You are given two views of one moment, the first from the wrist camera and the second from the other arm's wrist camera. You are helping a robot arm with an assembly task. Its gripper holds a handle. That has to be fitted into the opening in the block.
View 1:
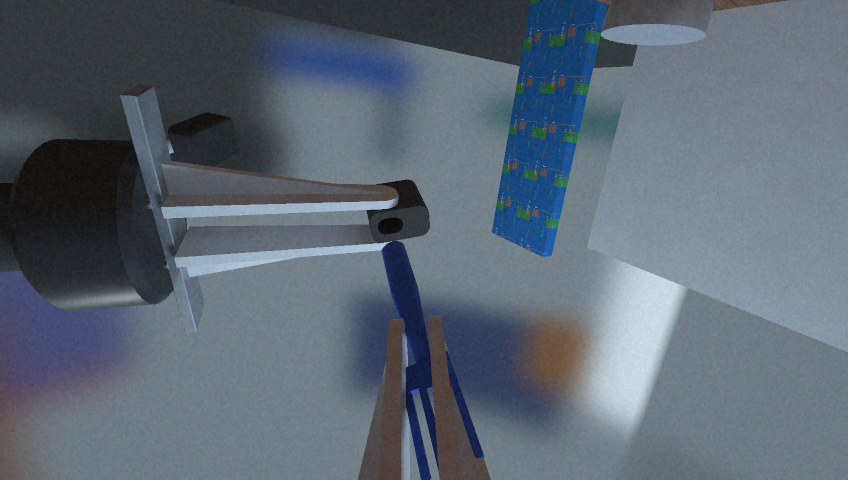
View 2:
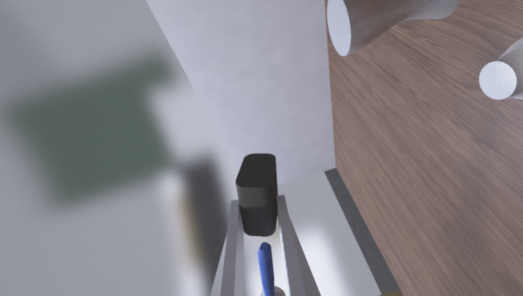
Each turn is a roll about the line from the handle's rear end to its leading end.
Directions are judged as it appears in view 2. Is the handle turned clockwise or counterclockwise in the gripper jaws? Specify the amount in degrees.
Clockwise, 14 deg

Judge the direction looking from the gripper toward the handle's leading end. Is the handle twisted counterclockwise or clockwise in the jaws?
Counterclockwise

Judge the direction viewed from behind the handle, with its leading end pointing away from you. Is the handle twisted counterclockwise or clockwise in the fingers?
Counterclockwise

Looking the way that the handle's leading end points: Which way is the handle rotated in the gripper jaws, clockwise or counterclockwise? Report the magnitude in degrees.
Counterclockwise, 14 deg
